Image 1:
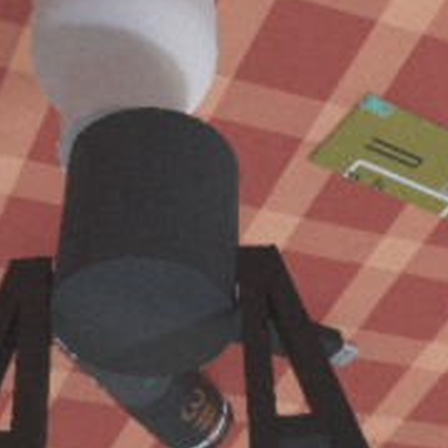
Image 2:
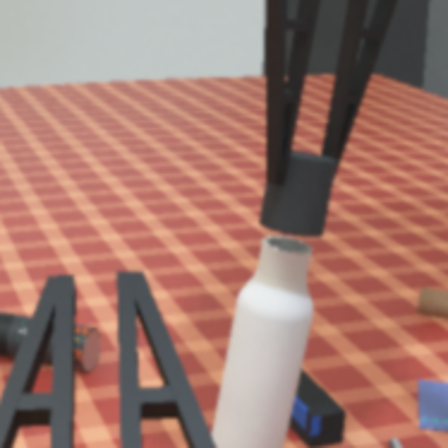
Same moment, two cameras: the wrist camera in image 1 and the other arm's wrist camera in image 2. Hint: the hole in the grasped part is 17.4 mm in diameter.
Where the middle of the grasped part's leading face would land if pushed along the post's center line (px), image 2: x=287, y=248
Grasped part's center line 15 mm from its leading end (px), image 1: x=147, y=260
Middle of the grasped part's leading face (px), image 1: x=154, y=170
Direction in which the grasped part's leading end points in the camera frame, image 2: [-0.15, 0.94, 0.32]
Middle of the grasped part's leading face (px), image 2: x=291, y=229
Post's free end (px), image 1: x=123, y=157
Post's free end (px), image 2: x=287, y=244
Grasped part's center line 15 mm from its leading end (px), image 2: x=299, y=183
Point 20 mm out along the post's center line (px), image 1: x=122, y=266
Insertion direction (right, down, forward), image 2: [-0.15, 0.90, 0.41]

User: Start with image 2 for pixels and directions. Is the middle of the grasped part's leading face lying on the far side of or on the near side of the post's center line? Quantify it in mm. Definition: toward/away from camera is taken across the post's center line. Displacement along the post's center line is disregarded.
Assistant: 5.2 mm to the near side

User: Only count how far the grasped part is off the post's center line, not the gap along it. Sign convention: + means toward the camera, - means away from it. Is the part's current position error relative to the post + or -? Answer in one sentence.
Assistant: The error is +.
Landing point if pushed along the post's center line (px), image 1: x=153, y=136
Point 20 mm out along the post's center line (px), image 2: x=299, y=185

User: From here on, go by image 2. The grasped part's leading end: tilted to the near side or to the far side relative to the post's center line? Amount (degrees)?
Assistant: 5 degrees to the near side

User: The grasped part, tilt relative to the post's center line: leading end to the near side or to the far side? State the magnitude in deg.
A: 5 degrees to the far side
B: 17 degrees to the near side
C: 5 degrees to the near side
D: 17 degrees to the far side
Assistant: C

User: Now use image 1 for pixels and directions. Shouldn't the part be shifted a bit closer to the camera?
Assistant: No

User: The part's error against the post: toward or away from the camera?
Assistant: Toward

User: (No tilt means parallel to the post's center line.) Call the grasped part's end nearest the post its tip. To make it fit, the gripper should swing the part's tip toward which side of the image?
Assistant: Left
